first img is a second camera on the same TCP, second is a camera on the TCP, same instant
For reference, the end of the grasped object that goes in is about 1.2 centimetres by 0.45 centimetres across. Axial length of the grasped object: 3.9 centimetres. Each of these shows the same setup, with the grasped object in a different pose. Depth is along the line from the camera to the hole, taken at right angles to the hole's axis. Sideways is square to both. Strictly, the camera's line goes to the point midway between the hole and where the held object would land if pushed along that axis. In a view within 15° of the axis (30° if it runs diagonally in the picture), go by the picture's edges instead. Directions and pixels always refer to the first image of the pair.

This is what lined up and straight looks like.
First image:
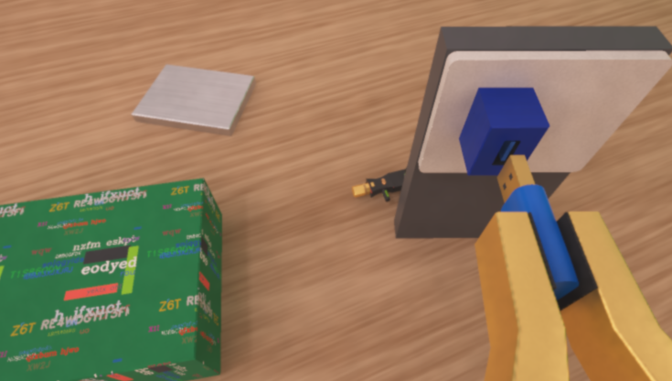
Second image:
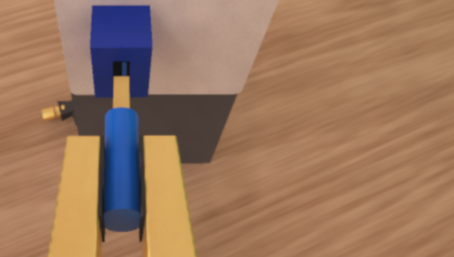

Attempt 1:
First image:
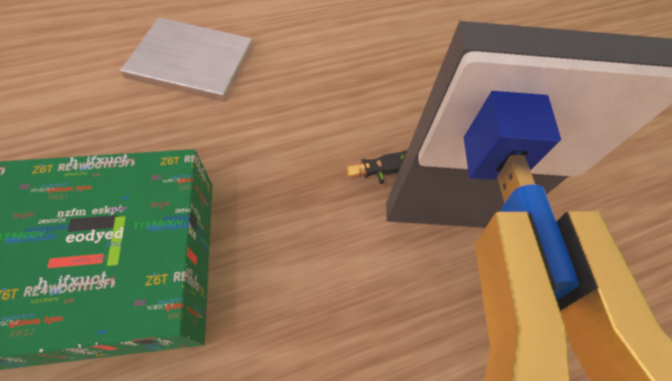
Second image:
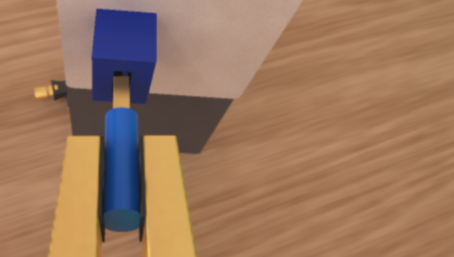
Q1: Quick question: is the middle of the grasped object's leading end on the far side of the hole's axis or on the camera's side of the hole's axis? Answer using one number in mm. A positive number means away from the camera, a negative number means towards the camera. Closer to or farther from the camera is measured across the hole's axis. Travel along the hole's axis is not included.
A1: 1.4

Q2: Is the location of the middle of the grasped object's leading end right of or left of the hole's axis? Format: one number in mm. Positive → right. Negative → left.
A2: -0.7

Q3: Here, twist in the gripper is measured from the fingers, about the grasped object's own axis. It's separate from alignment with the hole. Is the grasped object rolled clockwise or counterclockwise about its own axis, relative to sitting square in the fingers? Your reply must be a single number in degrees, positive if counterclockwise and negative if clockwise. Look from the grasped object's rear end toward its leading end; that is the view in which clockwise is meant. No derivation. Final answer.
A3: 0
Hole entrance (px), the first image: x=511, y=161
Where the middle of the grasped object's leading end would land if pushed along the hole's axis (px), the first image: x=509, y=164
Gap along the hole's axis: 0.8 mm

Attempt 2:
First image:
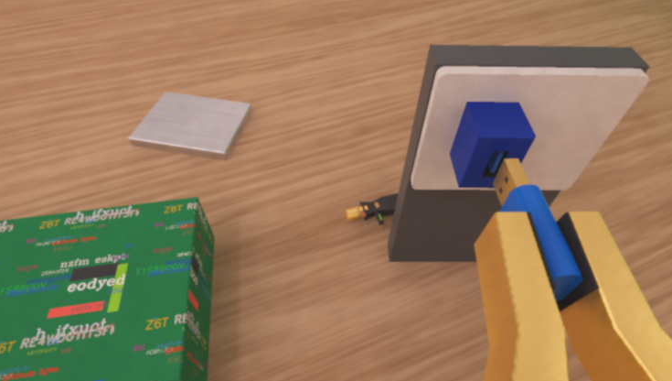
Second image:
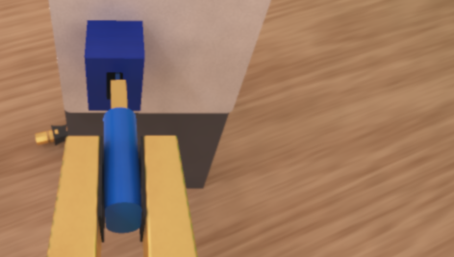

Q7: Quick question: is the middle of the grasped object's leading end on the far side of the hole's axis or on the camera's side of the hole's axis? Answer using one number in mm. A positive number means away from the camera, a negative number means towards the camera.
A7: -1.2

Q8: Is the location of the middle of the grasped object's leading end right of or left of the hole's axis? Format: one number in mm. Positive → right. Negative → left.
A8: 2.1

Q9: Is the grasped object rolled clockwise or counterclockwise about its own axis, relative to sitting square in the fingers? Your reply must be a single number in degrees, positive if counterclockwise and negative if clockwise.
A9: 0
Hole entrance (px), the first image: x=494, y=164
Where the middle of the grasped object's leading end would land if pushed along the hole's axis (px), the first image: x=500, y=160
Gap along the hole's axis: 4.6 mm

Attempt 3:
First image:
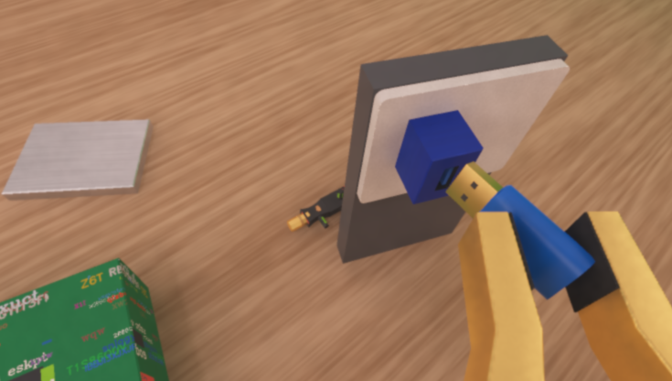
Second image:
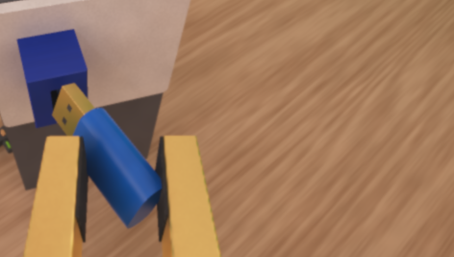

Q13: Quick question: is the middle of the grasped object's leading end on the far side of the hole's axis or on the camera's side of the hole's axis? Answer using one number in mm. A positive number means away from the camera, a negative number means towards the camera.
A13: -5.2

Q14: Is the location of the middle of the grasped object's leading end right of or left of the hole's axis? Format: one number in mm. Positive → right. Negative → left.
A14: 3.6

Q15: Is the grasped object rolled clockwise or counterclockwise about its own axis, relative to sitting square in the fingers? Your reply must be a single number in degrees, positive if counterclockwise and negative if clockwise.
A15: -25
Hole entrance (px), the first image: x=446, y=178
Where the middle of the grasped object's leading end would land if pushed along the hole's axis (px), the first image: x=453, y=166
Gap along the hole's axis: 3.7 mm
